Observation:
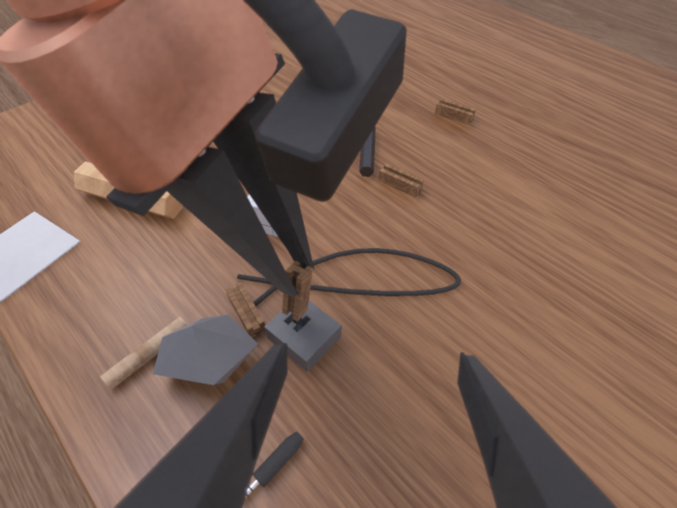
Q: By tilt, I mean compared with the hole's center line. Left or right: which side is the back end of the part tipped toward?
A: Right
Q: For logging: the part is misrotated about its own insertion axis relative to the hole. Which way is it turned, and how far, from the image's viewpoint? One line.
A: counterclockwise 11 degrees
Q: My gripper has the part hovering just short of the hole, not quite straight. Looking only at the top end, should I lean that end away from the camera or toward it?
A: Toward the camera.
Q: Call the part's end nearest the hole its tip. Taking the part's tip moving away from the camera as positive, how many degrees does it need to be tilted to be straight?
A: 8°
